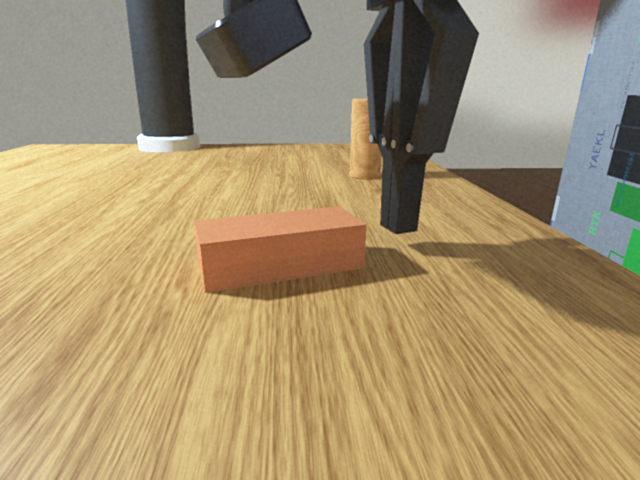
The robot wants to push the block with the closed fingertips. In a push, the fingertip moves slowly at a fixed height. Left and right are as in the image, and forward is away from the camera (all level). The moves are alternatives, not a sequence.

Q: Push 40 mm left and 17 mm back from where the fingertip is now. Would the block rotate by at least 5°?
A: No

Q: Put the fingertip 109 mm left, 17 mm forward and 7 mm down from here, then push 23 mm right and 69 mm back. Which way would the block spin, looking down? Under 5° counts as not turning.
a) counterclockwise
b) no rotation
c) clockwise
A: a

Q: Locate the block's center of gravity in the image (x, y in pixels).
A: (280, 244)
